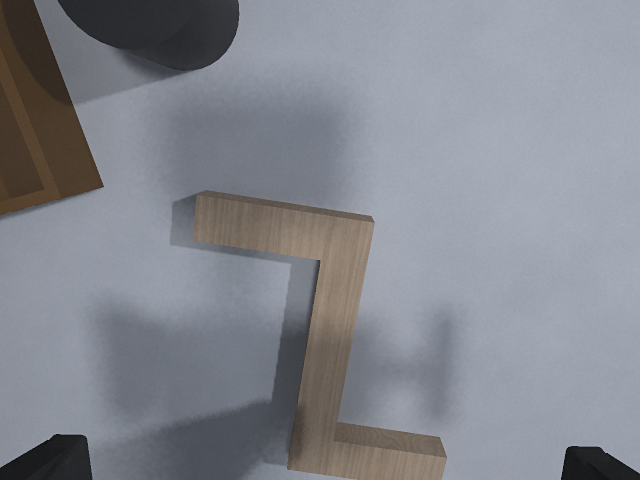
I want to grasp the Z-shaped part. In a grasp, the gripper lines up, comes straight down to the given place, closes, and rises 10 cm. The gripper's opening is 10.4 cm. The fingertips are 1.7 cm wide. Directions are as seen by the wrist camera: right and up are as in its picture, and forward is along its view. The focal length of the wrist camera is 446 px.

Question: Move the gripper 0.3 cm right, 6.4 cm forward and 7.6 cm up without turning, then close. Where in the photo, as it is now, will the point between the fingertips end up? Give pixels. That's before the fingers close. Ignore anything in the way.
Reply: (330, 178)

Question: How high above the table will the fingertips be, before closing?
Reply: 0.3 cm

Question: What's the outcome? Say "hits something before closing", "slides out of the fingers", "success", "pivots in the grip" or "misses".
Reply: slides out of the fingers

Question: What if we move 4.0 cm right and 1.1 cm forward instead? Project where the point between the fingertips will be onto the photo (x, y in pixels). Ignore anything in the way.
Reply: (483, 453)

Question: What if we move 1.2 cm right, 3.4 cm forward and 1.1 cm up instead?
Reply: (363, 380)

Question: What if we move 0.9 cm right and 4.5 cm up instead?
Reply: (365, 275)
